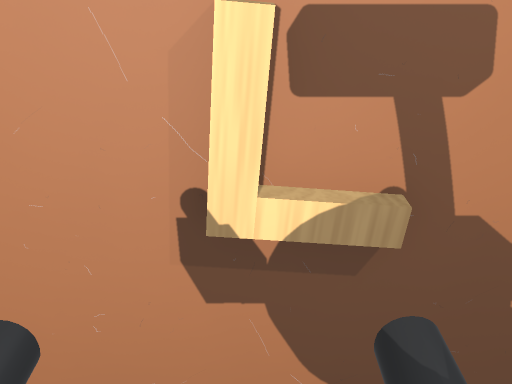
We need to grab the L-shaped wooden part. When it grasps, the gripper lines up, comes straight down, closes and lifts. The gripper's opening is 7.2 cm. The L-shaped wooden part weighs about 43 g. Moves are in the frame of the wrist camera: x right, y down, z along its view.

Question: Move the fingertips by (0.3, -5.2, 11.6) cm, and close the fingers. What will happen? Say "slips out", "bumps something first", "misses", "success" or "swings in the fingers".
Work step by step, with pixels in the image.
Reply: Open fingertips: (165, 152) and (315, 151)
Their height above the table: 1.2 cm
Way in: clear.
The fingers overlap it by 0.3 cm from their tips.
Width at the pads: 2.4 cm
Once gripped, the pads press on it about 5° from head-on.
Weight: about 43 g
Center of mass: (277, 167), 2.4 cm horizontally from the middle of where it's gripped
The pads can hold that.
Answer: success

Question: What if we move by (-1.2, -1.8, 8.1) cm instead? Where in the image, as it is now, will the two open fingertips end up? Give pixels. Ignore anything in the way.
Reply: (110, 229) and (289, 228)
